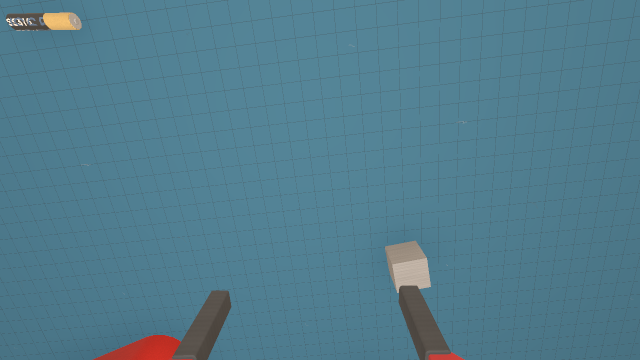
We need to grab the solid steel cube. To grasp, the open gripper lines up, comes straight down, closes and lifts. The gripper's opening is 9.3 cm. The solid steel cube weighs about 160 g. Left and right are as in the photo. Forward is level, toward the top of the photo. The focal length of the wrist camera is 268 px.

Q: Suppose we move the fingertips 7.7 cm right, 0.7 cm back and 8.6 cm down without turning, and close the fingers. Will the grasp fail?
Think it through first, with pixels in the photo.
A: Open fingertips: (352, 236) and (461, 233)
Their height above the table: 0.5 cm
Way in: clear.
Between the pads: nothing. They close 0.4 cm to the side of it.
Answer: Yes.

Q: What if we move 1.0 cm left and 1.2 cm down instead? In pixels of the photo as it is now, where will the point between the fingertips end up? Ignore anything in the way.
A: (297, 283)

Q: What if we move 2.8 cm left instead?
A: (263, 296)

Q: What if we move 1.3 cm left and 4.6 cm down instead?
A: (298, 252)

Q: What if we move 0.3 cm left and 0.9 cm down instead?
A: (309, 285)
